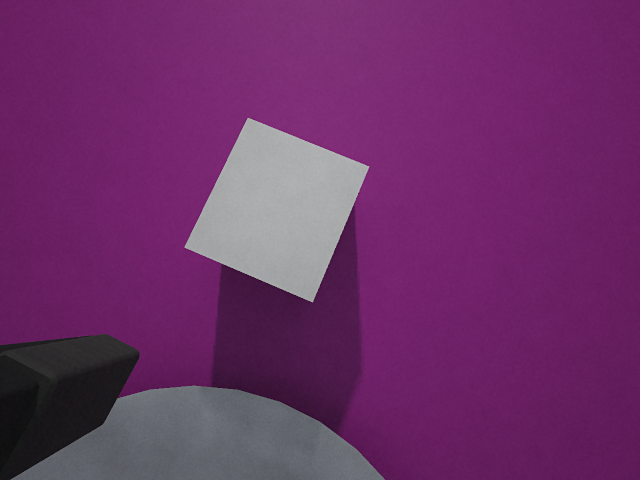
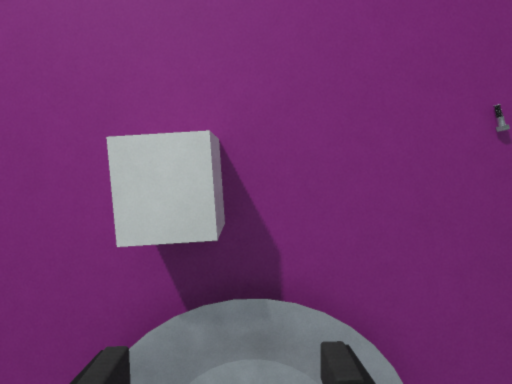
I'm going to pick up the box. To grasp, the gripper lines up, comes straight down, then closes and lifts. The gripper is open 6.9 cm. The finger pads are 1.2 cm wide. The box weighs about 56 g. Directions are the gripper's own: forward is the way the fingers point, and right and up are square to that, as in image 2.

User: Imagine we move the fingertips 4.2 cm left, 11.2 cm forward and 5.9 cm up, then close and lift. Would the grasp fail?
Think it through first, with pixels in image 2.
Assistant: Open fingertips: (121, 187) and (224, 185)
Their height above the table: 2.6 cm
Way in: clear.
The fingers overlap it by 3.4 cm from their tips.
Width at the pads: 5.8 cm
Once gripped, the pads press on it head-on.
Weight: about 56 g
Center of mass: (174, 186), 0.2 cm horizontally from the middle of where it's gripped
The pads can hold that.
Answer: No.
